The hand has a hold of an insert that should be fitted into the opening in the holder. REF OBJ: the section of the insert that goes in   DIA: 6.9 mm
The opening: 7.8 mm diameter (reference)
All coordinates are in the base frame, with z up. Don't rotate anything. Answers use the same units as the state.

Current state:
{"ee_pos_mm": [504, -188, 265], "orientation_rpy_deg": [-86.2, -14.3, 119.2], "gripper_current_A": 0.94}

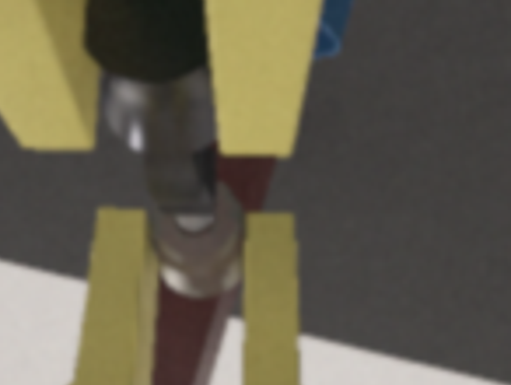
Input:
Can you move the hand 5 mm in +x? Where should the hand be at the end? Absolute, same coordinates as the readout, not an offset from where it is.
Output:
[509, -188, 265]
